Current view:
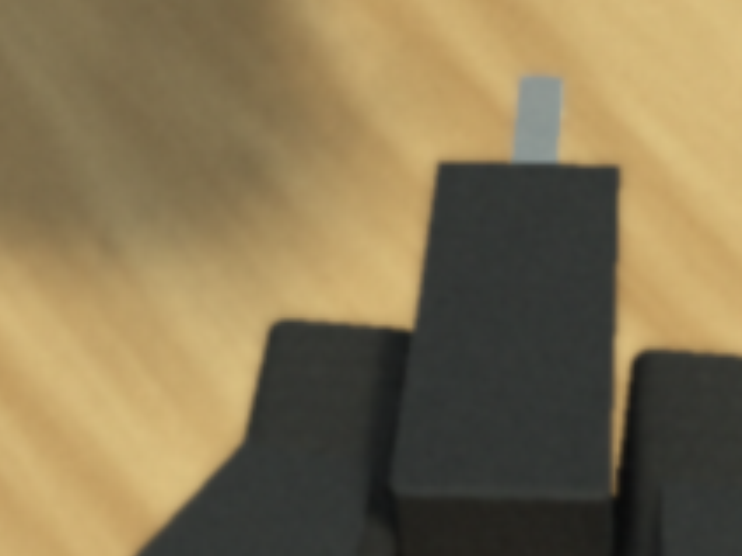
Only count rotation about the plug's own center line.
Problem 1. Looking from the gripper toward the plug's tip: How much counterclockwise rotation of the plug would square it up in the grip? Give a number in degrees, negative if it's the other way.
-4
